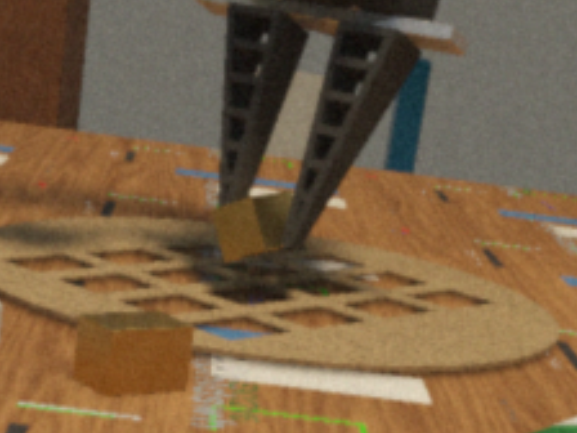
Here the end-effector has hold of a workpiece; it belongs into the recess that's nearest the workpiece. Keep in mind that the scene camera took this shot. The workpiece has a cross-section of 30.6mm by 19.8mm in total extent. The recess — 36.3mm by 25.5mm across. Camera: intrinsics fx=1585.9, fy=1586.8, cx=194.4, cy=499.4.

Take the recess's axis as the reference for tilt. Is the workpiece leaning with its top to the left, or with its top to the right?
Top to the left

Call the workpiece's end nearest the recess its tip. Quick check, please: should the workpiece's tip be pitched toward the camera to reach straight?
No

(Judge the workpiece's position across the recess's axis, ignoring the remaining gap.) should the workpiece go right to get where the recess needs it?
no
